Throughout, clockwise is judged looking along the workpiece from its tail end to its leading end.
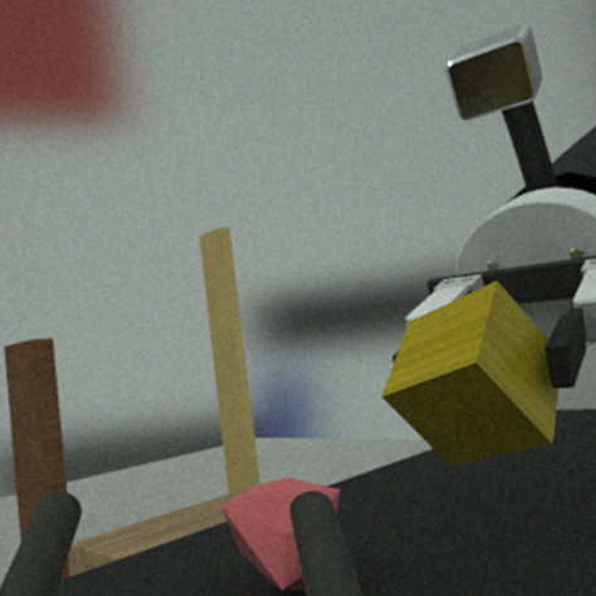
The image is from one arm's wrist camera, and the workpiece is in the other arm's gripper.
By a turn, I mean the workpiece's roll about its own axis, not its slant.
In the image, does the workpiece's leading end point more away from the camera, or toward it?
Toward
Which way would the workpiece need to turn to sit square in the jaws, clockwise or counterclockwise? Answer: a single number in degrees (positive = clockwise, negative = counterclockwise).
-21
